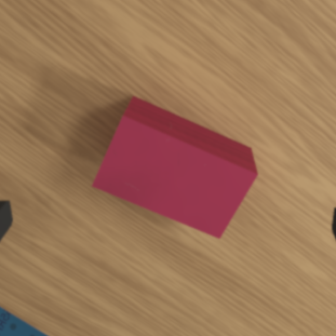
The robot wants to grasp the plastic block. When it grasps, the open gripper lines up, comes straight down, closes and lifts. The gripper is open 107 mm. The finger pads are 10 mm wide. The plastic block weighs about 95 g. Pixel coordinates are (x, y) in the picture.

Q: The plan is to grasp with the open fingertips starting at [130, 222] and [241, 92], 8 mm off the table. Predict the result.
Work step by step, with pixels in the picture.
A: Way in: clear.
The fingers overlap it by 22 mm from their tips.
Width at the pads: 48 mm
Once gripped, the pads press on it about 10° from head-on.
Weight: about 95 g
Center of mass: [175, 166], 3 mm horizontally from the middle of where it's gripped
The pads can hold that.
Answer: It's held firmly, and lifts cleanly.
